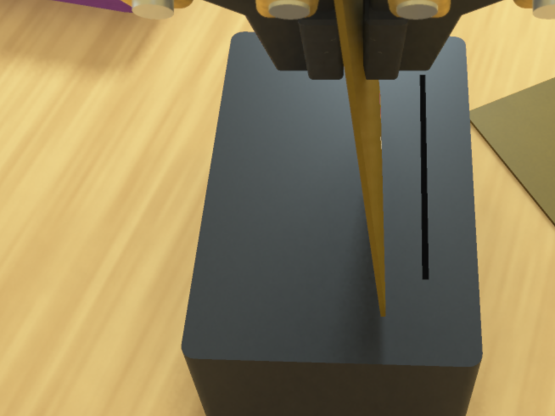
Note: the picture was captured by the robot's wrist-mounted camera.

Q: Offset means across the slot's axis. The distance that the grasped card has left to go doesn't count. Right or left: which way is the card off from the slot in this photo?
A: It's off to the left.
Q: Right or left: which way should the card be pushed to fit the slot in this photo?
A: It should be pushed to the right.
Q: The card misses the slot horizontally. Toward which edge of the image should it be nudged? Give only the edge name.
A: right
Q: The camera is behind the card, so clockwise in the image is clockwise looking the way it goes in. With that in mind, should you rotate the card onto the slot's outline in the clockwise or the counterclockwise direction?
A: Rotate it in the clockwise direction.
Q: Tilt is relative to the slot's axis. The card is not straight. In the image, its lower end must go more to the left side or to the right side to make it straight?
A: left
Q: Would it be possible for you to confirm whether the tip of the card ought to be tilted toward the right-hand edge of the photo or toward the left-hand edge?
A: It ought to be tilted toward the left-hand edge.
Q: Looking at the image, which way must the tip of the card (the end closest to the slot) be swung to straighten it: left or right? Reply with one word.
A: left
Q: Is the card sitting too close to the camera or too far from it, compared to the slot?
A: Too close
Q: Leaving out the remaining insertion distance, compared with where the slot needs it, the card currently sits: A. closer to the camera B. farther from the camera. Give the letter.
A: A
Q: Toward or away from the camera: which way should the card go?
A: Away from the camera
